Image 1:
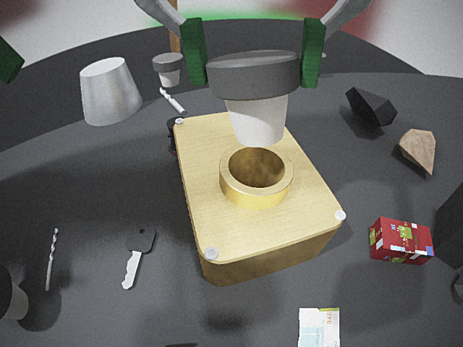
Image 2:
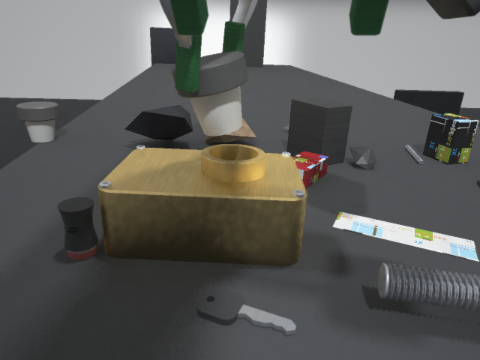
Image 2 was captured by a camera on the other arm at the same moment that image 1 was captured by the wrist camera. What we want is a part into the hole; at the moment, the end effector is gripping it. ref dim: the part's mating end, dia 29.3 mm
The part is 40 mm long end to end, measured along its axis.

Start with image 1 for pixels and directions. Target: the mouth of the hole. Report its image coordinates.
(257, 165)
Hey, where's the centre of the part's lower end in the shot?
(260, 135)
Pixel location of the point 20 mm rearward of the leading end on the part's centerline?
(256, 97)
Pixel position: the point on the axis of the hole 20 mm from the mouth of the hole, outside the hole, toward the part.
(261, 135)
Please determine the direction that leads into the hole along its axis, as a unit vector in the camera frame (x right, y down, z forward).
[-0.03, 0.68, 0.73]
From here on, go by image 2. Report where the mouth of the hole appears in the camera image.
(233, 152)
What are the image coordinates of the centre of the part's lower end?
(223, 128)
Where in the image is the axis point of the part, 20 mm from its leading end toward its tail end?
(215, 95)
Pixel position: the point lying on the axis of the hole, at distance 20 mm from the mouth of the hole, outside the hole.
(234, 120)
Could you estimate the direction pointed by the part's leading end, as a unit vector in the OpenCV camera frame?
[0.20, 0.87, 0.45]
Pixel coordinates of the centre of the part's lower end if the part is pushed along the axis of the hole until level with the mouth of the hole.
(222, 150)
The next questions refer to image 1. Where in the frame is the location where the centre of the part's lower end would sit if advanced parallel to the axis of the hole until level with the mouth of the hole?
(257, 156)
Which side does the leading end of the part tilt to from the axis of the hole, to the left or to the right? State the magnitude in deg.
11.6° right
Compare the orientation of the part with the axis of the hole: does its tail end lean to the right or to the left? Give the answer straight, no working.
left
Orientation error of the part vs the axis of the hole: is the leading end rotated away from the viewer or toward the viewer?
toward
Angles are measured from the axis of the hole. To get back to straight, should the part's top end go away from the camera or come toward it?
Toward
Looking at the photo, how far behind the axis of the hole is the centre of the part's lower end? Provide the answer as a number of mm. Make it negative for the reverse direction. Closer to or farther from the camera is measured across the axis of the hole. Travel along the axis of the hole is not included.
7.4
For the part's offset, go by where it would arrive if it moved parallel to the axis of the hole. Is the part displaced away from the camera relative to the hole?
Yes
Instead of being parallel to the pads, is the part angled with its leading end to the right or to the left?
right
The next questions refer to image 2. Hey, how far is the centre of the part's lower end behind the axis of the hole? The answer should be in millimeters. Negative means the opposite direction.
3.0
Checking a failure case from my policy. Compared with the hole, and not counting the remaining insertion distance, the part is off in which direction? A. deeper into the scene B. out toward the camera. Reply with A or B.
A
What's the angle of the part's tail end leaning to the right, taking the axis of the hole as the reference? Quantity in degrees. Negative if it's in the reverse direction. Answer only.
-13.8
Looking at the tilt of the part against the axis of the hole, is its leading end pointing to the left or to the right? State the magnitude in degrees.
13.8° right
